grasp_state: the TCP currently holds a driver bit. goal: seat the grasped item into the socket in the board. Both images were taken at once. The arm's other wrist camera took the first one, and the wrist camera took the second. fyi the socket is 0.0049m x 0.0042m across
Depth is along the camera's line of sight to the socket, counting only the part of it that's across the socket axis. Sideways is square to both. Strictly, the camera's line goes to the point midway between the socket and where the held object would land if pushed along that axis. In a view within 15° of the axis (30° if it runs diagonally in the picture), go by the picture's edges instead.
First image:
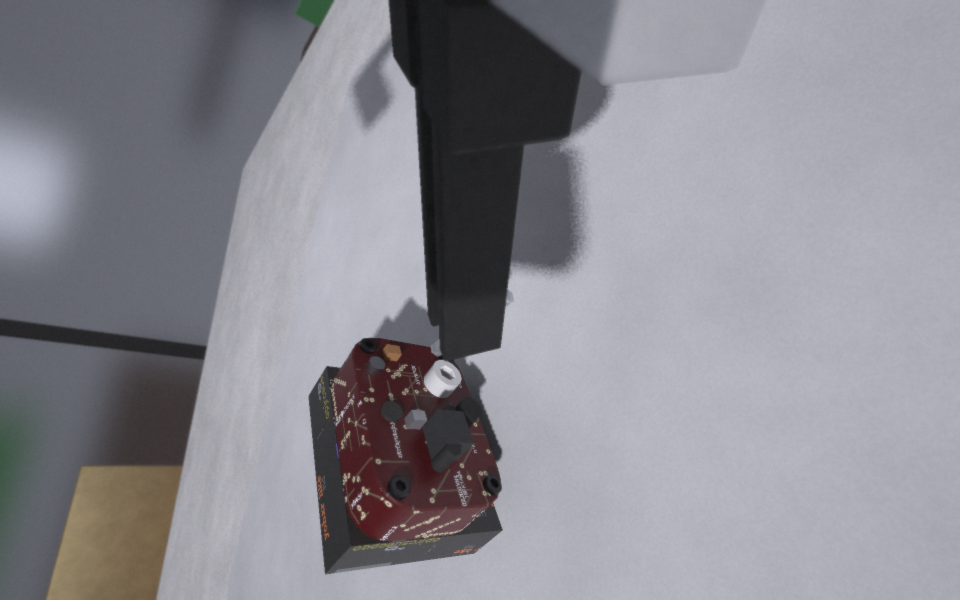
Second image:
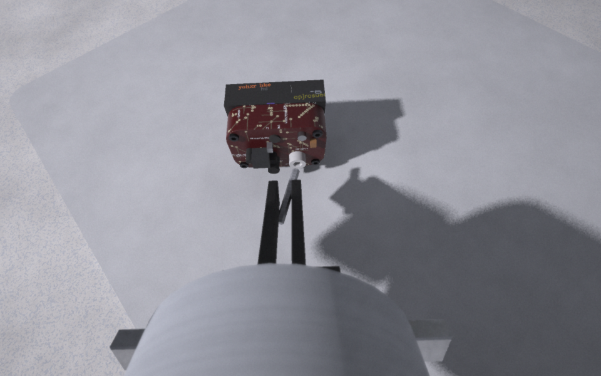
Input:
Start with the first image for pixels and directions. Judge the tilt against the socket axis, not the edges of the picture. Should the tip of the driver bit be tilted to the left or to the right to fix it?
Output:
The tip should be tilted to the right.

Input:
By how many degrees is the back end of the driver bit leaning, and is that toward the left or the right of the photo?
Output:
10°, toward the right.

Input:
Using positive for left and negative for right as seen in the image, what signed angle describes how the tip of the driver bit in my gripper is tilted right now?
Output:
10°

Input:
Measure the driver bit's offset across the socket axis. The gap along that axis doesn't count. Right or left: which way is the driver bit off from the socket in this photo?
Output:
It's off to the left.

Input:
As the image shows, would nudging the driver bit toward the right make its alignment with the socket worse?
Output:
No

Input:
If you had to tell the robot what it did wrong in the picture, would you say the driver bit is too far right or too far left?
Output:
I'd say it's too far left.

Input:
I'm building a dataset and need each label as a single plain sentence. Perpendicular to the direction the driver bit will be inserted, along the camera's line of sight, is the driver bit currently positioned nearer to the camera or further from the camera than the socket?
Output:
It is positioned nearer to the camera.

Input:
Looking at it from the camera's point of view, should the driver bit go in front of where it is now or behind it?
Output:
behind

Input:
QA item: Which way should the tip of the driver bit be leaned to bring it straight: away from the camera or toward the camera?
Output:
The tip should be leaned 14° toward the camera.

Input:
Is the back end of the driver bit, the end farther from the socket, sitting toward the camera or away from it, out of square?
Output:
Toward the camera

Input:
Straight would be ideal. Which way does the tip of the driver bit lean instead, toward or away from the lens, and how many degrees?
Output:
Away from the lens, 14°
